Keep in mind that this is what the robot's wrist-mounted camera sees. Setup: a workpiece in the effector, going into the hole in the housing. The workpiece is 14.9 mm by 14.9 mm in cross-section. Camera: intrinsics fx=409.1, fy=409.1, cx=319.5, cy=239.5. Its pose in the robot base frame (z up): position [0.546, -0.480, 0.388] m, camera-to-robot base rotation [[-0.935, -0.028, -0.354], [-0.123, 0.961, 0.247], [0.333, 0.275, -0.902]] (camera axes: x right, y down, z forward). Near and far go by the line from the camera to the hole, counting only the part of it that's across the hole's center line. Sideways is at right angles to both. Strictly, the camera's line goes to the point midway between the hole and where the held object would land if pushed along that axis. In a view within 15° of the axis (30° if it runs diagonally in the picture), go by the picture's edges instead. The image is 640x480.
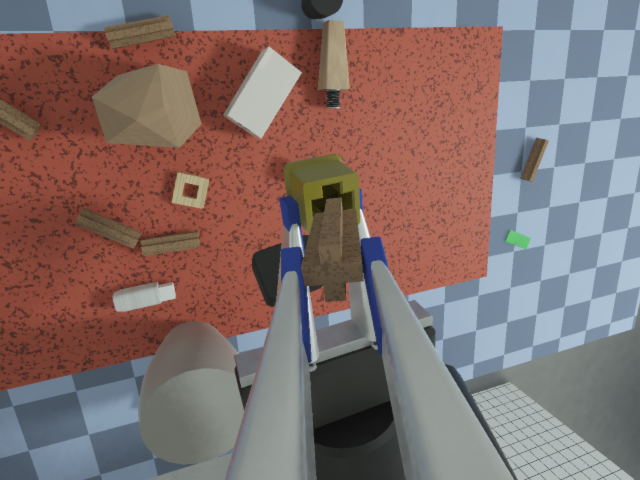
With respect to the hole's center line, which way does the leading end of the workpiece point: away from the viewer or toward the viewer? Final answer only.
Away
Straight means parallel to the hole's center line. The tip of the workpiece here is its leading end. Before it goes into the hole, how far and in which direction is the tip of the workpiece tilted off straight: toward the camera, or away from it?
22° away from the camera
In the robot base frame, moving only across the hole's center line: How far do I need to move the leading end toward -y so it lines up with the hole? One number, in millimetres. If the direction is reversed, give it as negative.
0.0
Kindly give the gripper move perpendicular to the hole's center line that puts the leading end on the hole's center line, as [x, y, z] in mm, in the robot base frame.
[-4.2, 0.0, -0.2]
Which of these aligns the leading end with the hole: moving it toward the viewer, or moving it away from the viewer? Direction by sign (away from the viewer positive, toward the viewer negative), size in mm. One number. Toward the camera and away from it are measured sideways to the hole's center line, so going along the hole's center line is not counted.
3.4
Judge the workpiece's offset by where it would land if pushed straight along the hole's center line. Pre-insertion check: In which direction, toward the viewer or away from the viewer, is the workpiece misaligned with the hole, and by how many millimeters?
Toward the viewer, 3.4 mm
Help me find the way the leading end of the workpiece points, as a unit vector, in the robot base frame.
[-0.38, -0.09, -0.92]
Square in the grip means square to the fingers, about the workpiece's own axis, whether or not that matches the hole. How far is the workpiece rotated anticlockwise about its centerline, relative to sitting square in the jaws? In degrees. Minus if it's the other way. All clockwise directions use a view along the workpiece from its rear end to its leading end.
0
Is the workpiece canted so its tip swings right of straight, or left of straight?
Right
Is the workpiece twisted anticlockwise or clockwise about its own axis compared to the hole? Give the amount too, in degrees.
Anticlockwise, 1 degree
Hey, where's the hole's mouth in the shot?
[333, 205]
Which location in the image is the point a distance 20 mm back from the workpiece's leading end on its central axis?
[334, 236]
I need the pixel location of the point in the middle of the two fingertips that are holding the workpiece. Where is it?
[332, 255]
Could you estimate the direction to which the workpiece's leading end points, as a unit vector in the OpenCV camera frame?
[0.06, -0.33, 0.94]
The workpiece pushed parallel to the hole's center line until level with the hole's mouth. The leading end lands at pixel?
[323, 204]
